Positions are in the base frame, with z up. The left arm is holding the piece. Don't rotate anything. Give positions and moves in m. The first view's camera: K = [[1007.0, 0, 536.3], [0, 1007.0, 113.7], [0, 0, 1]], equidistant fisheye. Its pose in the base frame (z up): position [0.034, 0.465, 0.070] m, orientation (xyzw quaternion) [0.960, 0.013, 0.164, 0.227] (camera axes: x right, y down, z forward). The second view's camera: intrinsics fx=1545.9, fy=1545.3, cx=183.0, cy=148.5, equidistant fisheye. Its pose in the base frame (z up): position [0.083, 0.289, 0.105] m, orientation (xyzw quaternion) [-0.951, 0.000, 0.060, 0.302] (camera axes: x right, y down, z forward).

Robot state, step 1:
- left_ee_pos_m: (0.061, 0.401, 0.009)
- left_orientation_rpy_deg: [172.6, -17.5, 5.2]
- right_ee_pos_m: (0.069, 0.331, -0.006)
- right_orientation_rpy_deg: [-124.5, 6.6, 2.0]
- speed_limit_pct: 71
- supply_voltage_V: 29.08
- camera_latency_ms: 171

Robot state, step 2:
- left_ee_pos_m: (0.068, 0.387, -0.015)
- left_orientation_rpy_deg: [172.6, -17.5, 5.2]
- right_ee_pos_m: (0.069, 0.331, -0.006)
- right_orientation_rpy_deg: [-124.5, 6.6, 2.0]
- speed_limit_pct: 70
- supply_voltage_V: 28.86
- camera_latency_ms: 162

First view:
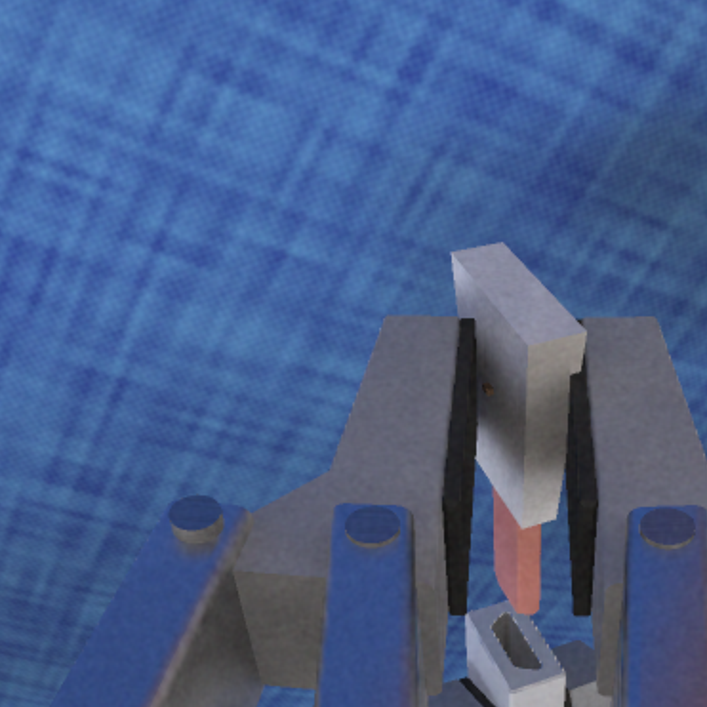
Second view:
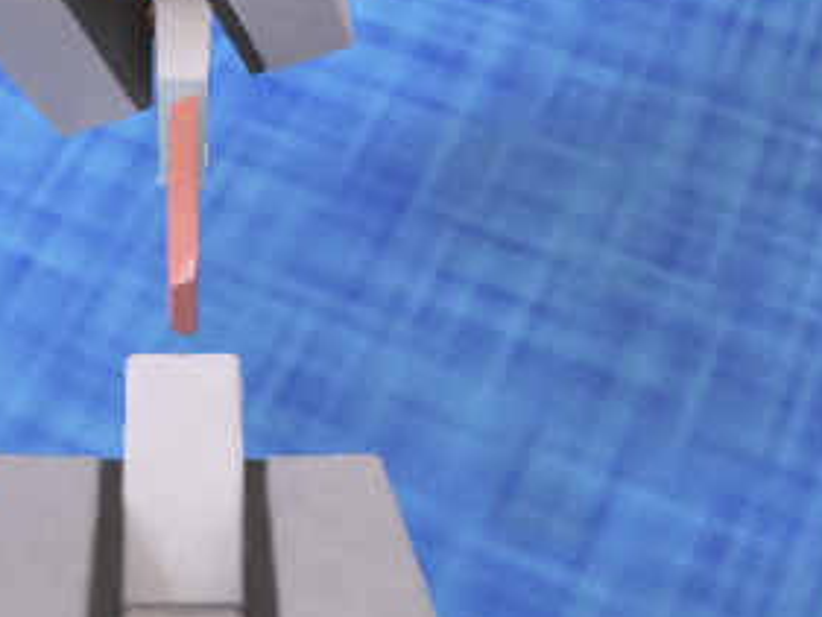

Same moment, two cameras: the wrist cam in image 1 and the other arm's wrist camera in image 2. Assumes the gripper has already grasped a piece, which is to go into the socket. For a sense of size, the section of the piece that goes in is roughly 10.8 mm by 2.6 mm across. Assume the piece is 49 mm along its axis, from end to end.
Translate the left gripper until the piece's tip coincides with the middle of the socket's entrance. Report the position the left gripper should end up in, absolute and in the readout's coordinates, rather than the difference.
(0.068, 0.377, -0.014)
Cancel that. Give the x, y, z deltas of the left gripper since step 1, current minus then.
(0.007, -0.014, -0.024)
